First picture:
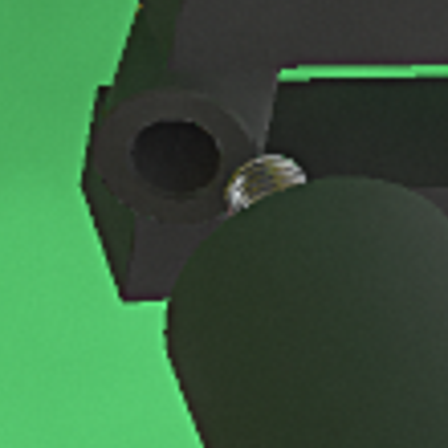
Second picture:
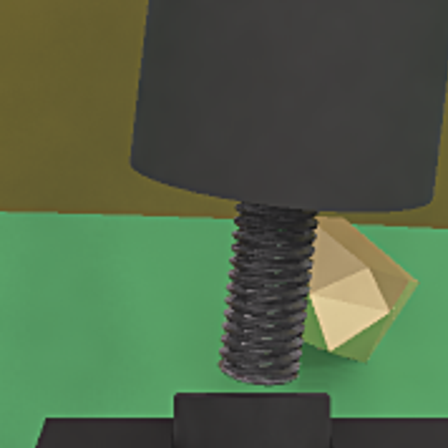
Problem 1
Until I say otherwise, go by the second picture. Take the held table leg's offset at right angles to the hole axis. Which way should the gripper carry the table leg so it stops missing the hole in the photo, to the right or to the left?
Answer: It should carry it to the left.
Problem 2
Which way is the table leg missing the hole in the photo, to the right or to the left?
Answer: It's missing it to the right.
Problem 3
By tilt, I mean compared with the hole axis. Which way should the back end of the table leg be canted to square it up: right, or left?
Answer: It should be canted left.
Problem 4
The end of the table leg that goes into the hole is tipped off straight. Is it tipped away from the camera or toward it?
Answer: away
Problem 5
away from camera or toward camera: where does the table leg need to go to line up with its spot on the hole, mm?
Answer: away from camera, 9 mm
